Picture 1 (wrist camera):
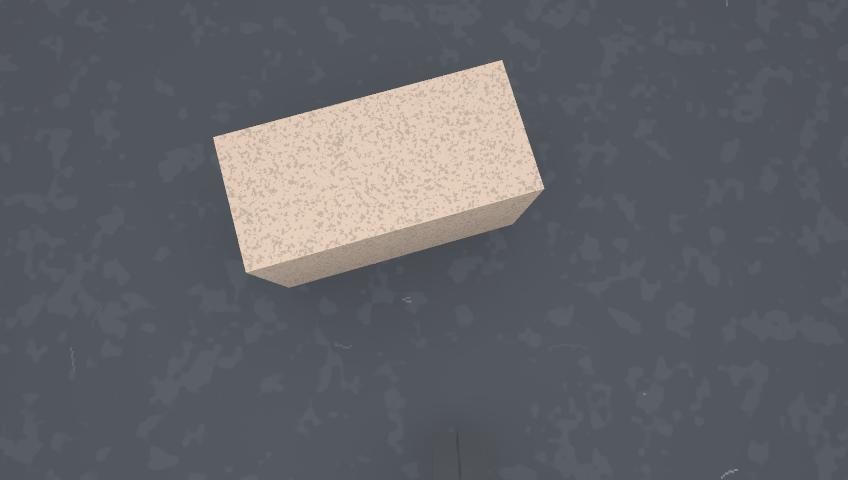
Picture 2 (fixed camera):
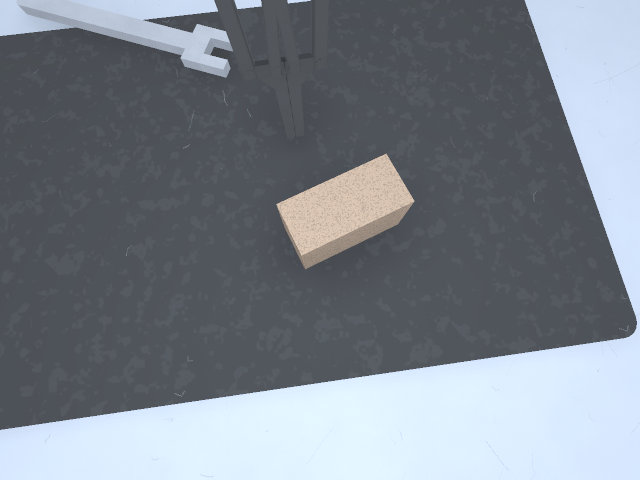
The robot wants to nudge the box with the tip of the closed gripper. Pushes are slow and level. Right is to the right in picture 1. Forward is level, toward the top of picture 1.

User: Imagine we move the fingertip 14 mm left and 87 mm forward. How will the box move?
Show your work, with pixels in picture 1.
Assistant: The push goes from [455, 451] to [403, 125].
In picture 1, it goes mostly up.
The center of mass is at [383, 186]. Projected to the push's height, it's at [386, 199].
The push's line passes right of the center of mass.
Pushing up, right of the center of mass, turns it counterclockwise.
Answer: It slides, and turns counterclockwise by about 35° (seen from above).

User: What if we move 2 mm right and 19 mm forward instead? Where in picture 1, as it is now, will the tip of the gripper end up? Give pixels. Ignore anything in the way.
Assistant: [464, 374]

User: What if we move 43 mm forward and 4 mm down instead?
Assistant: [453, 282]
